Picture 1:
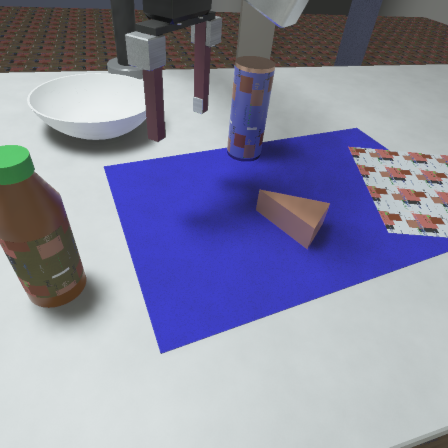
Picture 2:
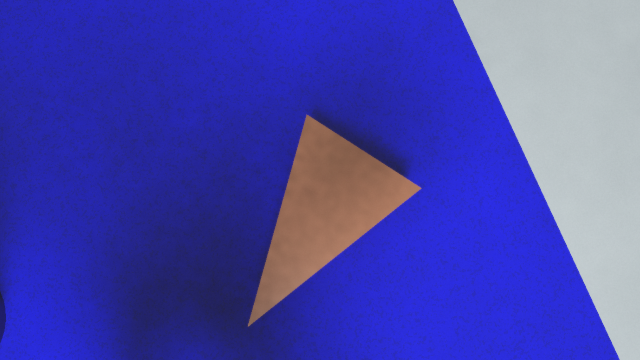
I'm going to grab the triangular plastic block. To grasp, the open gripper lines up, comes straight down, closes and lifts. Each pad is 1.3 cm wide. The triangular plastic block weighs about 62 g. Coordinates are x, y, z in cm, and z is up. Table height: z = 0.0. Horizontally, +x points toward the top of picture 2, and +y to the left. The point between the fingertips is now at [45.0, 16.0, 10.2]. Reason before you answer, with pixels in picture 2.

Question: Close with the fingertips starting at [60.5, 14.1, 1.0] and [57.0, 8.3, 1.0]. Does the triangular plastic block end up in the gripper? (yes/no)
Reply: Open fingertips: [259, 175] and [392, 256]
Their height above the table: 1.0 cm
Way in: clear.
The fingers overlap it by 2.2 cm from their tips.
Width at the pads: 3.8 cm
Once gripped, the pads press on it about 20° from head-on.
Weight: about 62 g
Center of mass: [325, 210], 0.2 cm horizontally from the middle of where it's gripped
The pads can hold that.
Answer: yes
